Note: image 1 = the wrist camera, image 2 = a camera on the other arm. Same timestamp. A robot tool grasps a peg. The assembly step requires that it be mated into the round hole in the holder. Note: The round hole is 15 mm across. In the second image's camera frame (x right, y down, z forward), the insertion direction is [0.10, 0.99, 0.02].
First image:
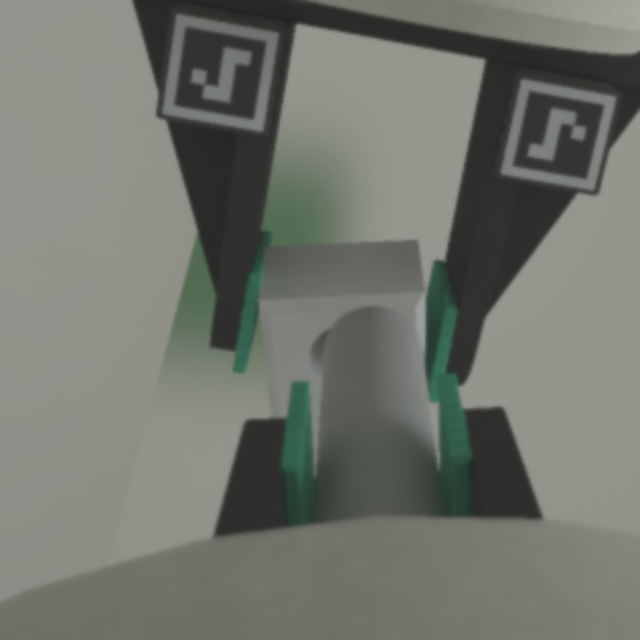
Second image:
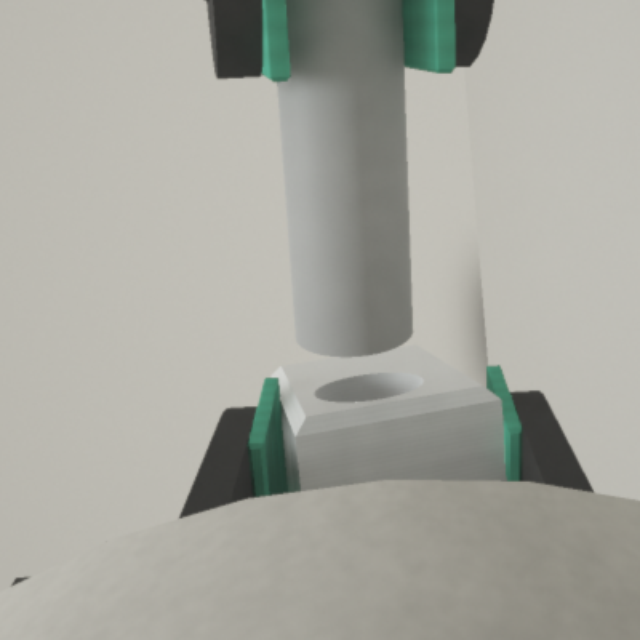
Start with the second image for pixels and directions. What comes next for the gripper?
Tilt the peg's tail end 3° to the left and 13° further from the camera, pivoting on its tip. Move the peg 1 mm to the right and 9 mm further from the camera. Then slide it straight in.
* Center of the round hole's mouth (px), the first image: (355, 358)
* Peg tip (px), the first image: (372, 351)
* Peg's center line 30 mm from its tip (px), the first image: (377, 467)
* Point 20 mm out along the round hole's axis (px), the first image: (358, 450)
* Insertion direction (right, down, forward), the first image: [-0.07, -0.48, 0.87]
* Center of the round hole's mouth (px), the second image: (369, 386)
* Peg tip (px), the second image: (354, 332)
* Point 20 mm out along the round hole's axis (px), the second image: (353, 241)
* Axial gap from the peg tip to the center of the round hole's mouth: 9 mm
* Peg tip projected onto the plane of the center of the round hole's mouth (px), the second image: (362, 405)
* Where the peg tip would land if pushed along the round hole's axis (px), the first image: (370, 312)

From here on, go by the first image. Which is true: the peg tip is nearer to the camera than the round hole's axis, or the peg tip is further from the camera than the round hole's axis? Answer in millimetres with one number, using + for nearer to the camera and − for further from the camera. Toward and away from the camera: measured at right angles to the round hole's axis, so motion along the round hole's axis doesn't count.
9

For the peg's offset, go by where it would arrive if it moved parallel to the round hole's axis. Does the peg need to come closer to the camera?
No.
